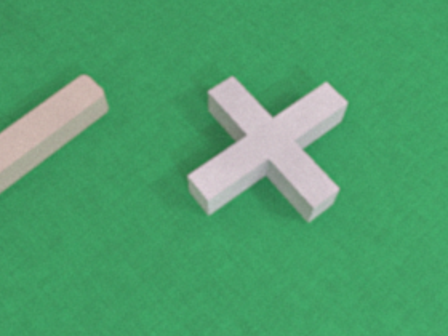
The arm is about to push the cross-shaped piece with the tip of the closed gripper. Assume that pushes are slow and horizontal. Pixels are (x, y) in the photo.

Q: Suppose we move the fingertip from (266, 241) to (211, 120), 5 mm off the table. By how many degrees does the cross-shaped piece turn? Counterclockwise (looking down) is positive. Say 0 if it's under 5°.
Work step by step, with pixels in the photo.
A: In the photo, it goes mostly up.
The center of mass is at (269, 146). Projected to the push's height, it's at (268, 150).
The push's line passes left of the center of mass.
Pushing up, left of the center of mass, turns it clockwise.
Answer: -55
